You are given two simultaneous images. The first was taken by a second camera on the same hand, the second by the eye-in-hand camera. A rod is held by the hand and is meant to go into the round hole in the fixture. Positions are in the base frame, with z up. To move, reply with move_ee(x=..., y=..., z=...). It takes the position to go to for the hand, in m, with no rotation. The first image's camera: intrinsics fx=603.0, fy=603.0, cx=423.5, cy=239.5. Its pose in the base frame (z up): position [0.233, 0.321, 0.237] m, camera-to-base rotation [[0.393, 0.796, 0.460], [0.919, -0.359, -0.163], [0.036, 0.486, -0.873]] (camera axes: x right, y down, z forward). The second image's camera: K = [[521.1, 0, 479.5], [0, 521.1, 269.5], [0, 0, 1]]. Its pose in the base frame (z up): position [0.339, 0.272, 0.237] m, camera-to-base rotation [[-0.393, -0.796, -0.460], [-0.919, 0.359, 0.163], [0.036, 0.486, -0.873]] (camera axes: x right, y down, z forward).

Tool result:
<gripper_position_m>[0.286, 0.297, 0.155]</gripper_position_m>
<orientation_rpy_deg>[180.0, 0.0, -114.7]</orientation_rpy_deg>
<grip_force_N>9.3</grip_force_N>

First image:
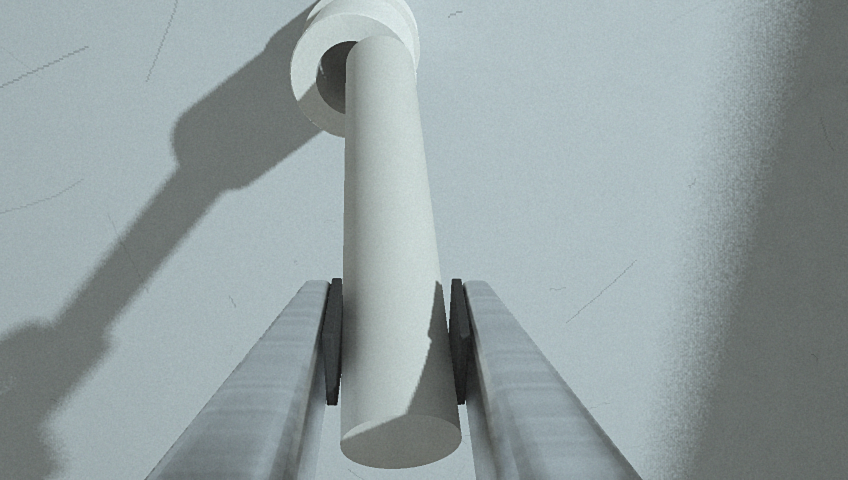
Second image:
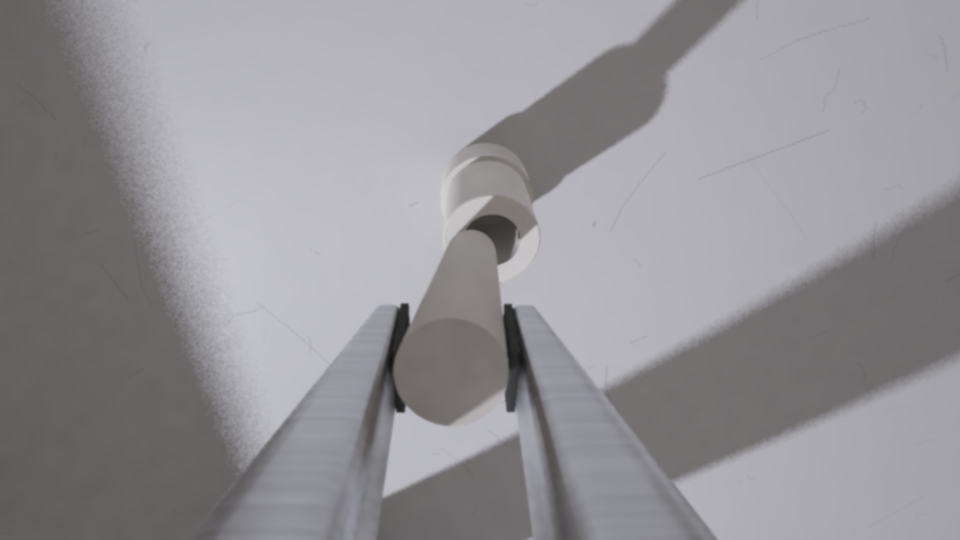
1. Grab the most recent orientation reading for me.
[180.0, 0.0, -114.7]
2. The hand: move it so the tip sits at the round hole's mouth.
move_ee(x=0.287, y=0.289, z=0.152)
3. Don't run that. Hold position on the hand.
move_ee(x=0.286, y=0.297, z=0.155)
